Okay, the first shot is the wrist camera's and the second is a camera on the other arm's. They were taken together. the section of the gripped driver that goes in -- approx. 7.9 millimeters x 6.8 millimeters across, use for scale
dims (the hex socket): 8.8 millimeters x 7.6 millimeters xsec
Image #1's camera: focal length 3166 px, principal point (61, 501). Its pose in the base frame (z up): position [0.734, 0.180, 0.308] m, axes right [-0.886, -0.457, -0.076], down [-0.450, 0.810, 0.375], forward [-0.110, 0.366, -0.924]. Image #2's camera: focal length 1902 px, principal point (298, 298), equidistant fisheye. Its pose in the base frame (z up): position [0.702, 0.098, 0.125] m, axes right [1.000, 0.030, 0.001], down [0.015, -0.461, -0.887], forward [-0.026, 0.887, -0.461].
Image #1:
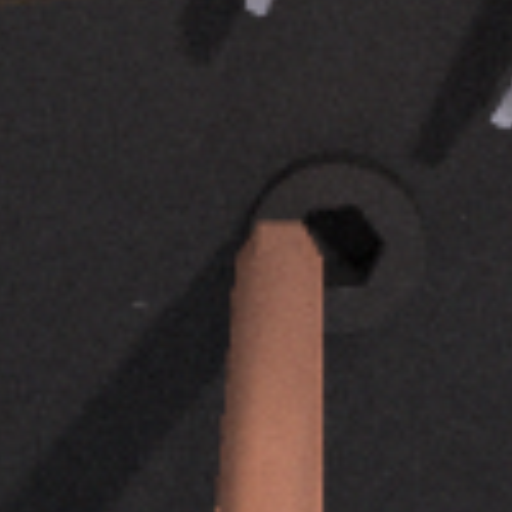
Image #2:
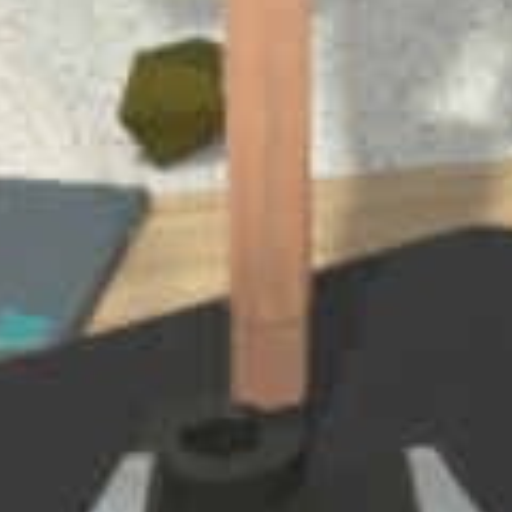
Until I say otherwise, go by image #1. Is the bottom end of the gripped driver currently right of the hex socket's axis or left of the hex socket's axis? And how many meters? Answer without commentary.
Left, 0.0051 m
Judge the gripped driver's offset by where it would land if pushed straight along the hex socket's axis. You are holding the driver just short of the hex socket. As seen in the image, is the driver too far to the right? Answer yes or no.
No
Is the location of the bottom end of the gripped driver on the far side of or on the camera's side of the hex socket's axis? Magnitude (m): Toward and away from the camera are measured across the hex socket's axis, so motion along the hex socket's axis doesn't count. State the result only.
Camera's side, 0.0004 m
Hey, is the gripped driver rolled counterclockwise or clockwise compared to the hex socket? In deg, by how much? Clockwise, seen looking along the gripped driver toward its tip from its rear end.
Clockwise, 7°
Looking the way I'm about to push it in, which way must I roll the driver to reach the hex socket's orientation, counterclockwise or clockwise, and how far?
Counterclockwise, 7°.
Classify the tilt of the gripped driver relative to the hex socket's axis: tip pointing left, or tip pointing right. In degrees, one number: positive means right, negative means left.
0
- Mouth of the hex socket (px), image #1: (335, 250)
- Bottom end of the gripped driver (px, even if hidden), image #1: (279, 257)
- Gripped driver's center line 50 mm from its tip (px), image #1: (271, 454)
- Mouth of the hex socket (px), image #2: (221, 433)
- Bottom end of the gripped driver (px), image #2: (270, 393)
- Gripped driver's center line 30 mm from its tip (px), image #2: (268, 109)
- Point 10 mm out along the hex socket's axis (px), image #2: (219, 344)
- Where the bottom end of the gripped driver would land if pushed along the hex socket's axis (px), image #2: (270, 423)
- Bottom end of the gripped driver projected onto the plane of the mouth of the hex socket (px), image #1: (280, 246)
